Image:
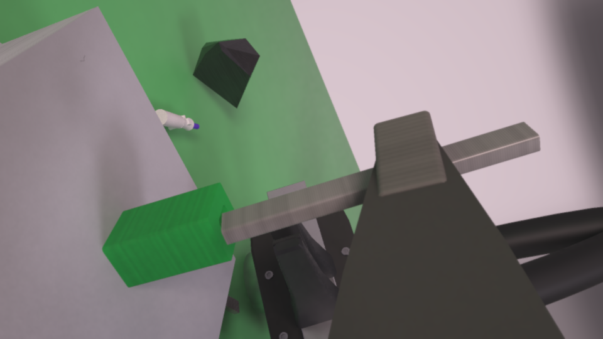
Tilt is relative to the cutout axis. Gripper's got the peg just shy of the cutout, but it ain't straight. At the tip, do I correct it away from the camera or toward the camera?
Away
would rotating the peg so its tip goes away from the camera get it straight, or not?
yes
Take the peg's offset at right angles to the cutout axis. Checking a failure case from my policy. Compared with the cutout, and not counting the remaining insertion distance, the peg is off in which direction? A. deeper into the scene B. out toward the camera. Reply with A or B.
B
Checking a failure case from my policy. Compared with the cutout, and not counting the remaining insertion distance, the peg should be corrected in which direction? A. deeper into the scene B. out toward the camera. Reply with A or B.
A
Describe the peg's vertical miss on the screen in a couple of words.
Too far down
